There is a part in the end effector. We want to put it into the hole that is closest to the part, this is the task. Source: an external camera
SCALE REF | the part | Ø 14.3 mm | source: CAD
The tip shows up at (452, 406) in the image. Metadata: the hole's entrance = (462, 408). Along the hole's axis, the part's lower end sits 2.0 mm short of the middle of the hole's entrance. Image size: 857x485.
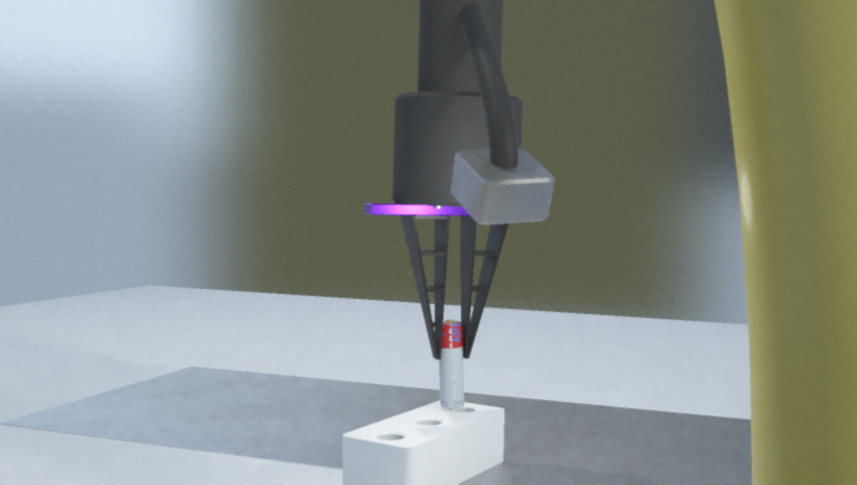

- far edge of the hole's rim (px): (462, 406)
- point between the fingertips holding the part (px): (451, 358)
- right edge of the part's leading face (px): (464, 405)
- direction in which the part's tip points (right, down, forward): [0.04, 1.00, 0.05]
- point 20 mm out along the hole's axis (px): (462, 375)
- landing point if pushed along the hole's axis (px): (452, 409)

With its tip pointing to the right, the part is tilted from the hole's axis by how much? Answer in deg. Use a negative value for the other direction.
3

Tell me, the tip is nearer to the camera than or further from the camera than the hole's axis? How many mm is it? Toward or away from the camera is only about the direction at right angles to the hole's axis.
Can't tell exactly from this view: probably between 3 mm nearer and 8 mm further. A closer look or another angle would help.

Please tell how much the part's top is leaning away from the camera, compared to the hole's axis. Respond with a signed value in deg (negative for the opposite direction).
1
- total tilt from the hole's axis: 3°
